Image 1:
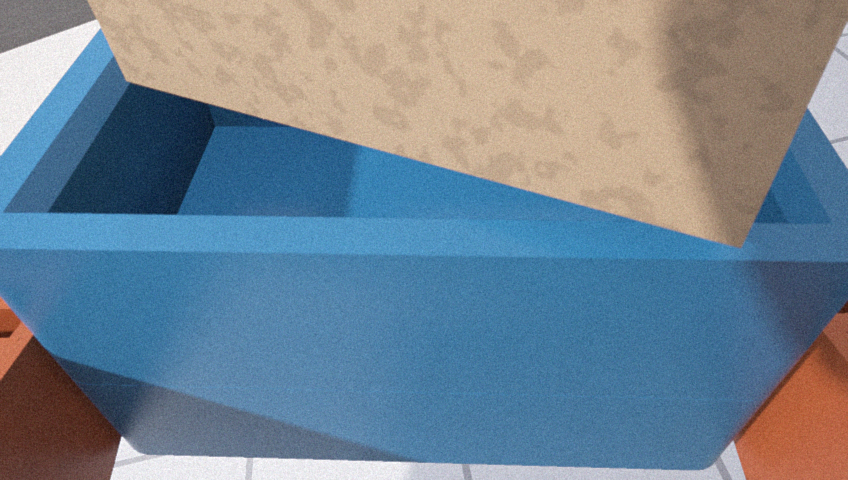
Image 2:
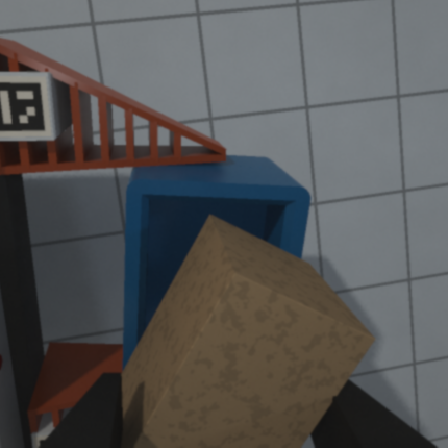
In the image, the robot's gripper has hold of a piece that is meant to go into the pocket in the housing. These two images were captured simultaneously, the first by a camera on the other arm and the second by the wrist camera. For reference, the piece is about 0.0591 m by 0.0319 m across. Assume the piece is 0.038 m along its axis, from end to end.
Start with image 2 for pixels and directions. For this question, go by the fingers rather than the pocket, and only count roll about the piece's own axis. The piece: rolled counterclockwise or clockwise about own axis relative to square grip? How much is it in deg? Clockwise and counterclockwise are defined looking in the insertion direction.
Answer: 27 degrees clockwise
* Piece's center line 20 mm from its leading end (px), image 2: (219, 370)
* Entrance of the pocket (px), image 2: (210, 310)
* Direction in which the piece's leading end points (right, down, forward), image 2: [-0.09, -0.26, 0.96]
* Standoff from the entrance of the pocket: 2.5 mm
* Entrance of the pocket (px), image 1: (417, 77)
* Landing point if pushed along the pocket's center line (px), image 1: (451, 79)
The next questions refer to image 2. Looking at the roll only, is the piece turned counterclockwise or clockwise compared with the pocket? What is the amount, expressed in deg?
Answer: 24 degrees clockwise
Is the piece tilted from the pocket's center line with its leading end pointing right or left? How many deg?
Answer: 1 degree left
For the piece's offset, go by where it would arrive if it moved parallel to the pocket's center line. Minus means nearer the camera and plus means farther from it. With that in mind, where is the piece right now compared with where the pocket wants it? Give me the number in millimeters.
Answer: +3.4 mm
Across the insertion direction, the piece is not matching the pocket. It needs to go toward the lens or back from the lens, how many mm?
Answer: Toward the lens, 3.4 mm.
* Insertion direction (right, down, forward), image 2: [-0.08, -0.31, 0.95]
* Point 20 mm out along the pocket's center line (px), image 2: (219, 355)
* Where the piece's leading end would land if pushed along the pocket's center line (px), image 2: (208, 321)
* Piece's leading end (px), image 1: (451, 57)
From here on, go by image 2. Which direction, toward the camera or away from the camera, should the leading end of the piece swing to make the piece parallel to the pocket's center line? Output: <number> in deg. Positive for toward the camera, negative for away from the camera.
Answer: 3
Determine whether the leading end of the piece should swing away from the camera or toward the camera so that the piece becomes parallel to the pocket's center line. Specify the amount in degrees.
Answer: 3 degrees toward
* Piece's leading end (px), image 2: (209, 326)
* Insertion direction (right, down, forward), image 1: [0.02, 0.68, 0.74]
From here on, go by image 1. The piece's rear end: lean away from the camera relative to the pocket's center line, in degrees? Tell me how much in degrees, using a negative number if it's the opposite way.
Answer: 0
